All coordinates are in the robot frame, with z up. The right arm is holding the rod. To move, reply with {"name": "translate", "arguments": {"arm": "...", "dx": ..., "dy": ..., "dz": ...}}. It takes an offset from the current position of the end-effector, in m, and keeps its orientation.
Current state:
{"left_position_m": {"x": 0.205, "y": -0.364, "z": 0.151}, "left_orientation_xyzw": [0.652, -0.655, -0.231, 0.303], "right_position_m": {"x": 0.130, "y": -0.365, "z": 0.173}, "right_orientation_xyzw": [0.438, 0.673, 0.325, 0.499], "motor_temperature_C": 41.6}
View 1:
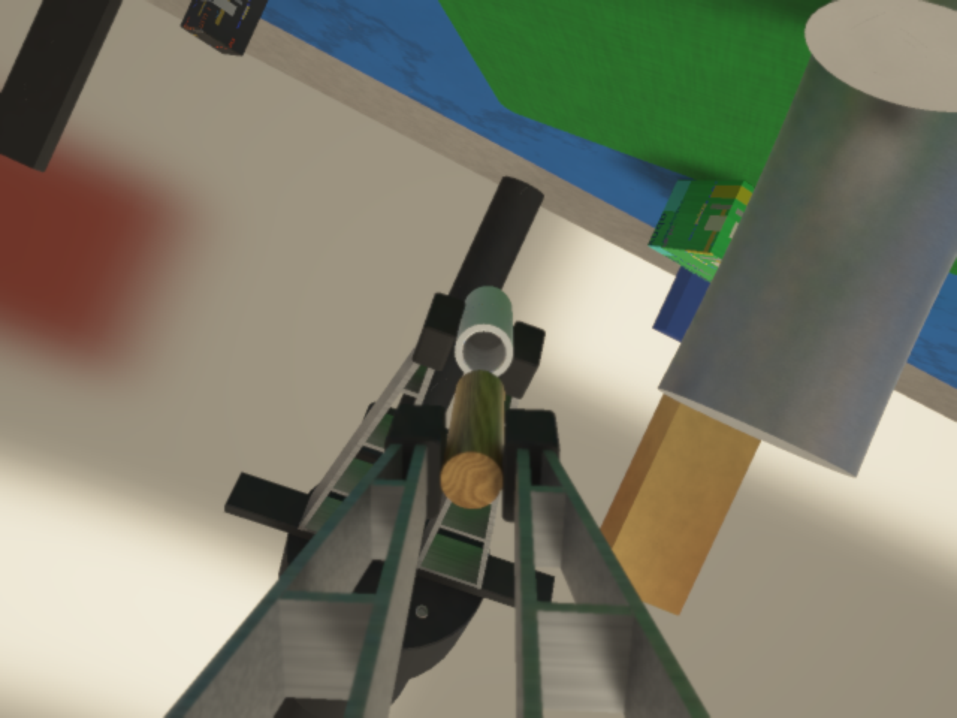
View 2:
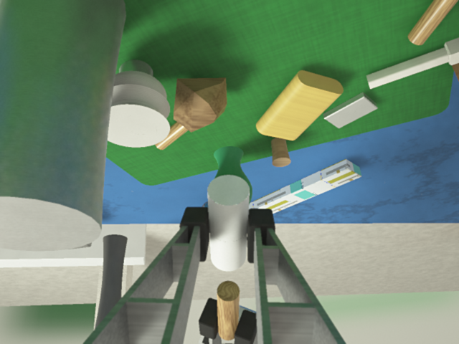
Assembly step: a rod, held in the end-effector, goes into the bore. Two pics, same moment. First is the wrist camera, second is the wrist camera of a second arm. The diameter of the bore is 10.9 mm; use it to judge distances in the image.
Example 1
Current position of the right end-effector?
{"x": 0.130, "y": -0.365, "z": 0.173}

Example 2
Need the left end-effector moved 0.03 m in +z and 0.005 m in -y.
{"name": "translate", "arguments": {"arm": "left", "dx": 0.000, "dy": -0.005, "dz": 0.030}}
